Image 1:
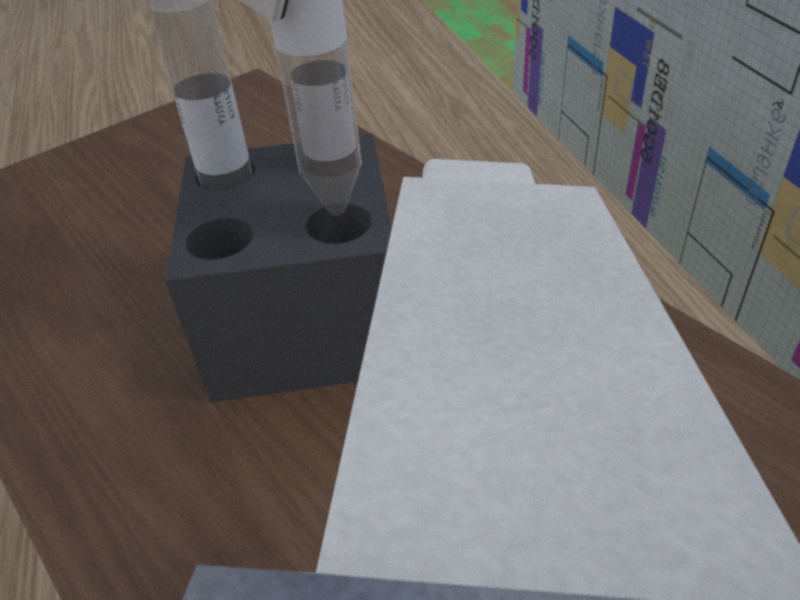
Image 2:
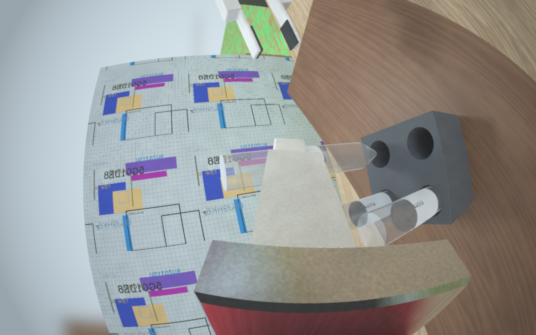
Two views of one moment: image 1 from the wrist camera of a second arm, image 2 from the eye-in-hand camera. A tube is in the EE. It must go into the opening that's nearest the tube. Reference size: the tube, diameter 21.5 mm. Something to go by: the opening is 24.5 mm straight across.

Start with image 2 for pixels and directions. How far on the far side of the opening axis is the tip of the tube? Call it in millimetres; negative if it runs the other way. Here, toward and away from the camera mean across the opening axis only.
0.3
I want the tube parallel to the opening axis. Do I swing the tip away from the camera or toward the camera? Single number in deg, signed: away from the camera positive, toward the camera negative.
-0.3
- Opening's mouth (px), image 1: [338, 222]
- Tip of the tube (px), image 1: [337, 211]
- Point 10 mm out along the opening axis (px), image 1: [335, 200]
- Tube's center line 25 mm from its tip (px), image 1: [327, 151]
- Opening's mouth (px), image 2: [379, 154]
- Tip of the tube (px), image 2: [374, 153]
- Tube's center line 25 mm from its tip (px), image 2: [354, 156]
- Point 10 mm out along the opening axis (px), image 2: [372, 155]
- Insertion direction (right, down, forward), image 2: [0.93, -0.13, 0.35]
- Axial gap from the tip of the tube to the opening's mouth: 6.1 mm
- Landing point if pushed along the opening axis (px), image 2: [378, 153]
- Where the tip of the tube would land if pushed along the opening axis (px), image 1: [339, 224]
